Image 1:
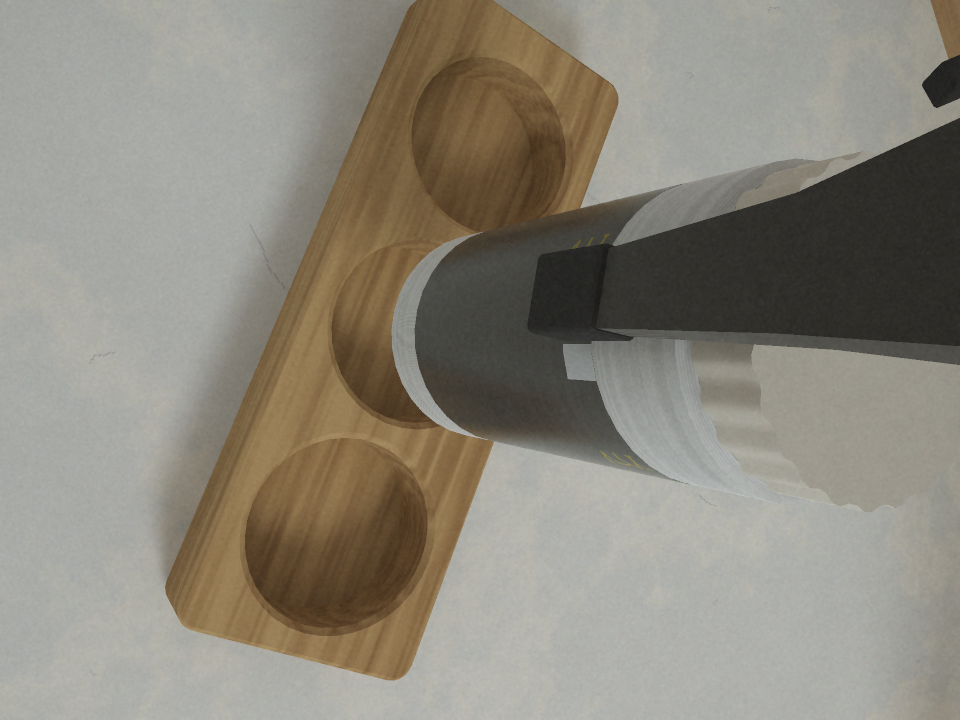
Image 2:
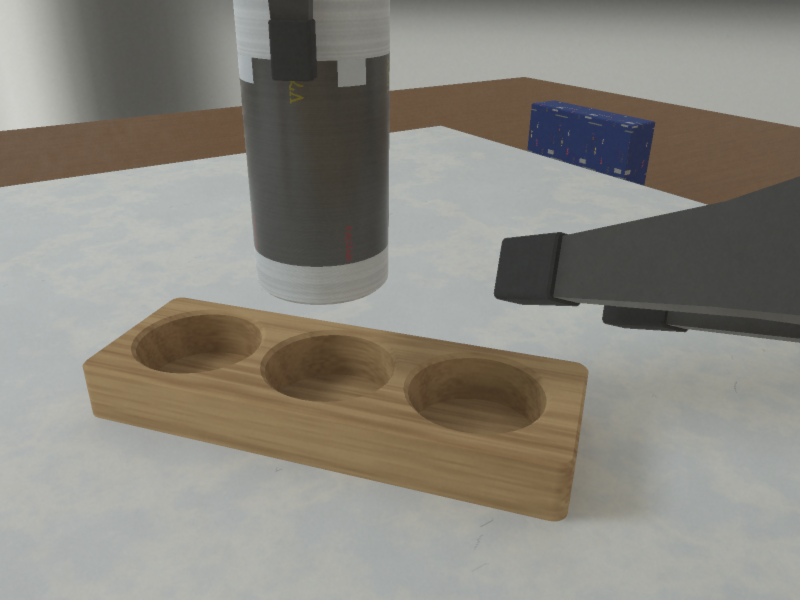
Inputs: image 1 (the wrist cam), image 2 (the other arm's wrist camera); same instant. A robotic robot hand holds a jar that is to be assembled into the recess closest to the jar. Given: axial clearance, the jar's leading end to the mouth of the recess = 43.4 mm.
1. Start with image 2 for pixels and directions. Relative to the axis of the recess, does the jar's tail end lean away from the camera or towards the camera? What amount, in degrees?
0.0°
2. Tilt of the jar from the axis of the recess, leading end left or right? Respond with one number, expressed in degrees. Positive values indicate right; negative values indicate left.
0.0
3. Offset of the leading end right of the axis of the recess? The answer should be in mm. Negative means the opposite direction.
-2
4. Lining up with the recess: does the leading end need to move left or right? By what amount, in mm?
Right, 2 mm
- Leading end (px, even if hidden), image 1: (482, 335)
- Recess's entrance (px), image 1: (421, 331)
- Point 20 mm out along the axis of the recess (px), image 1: (447, 331)
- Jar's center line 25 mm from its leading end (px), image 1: (526, 335)
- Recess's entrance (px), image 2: (330, 362)
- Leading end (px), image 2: (323, 278)
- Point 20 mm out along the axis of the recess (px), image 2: (328, 325)
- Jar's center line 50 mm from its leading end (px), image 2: (318, 166)
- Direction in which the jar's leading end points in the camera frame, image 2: [-0.01, 0.89, 0.45]
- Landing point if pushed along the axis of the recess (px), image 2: (326, 362)
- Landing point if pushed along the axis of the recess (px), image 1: (421, 336)
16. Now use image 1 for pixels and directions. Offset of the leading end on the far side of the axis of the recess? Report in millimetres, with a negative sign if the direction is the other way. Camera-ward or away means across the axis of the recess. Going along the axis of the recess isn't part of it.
0
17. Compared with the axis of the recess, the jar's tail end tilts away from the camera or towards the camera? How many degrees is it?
0.0°
